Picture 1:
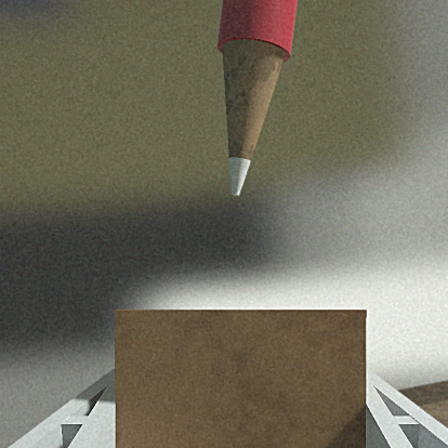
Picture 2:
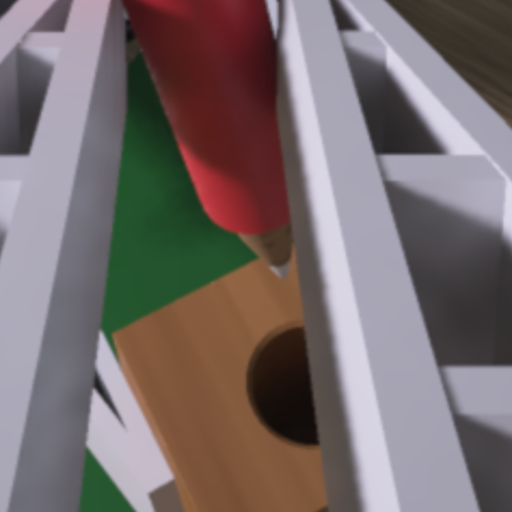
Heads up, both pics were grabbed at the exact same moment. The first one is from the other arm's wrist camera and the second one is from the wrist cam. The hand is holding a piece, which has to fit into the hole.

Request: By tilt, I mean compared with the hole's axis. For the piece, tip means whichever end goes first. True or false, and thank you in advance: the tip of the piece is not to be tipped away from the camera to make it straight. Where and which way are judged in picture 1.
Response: True
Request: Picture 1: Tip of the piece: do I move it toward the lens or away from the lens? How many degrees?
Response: Toward the lens, 4°
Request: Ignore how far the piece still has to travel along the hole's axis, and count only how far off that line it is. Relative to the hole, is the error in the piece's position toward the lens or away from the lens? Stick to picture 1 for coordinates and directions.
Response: Toward the lens
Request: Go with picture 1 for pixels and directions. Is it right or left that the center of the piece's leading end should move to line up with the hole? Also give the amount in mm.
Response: Left, 0.1 mm
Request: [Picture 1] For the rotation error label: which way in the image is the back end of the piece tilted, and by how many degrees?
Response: Right, 7°
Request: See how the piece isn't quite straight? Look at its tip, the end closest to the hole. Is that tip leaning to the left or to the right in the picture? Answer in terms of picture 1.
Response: Left
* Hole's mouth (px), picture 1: x=234, y=309
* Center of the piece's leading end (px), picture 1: x=235, y=194
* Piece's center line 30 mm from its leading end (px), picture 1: x=257, y=18
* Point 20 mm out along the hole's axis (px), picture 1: x=234, y=203
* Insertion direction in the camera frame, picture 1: [0.00, 1.00, 0.03]
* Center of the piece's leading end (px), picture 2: x=283, y=273
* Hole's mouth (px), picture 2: x=310, y=382
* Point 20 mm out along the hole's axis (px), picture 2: x=315, y=324
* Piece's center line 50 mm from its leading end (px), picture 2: x=213, y=57
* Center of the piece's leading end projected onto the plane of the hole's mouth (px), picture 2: x=281, y=334
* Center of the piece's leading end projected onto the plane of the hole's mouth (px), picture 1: x=235, y=309
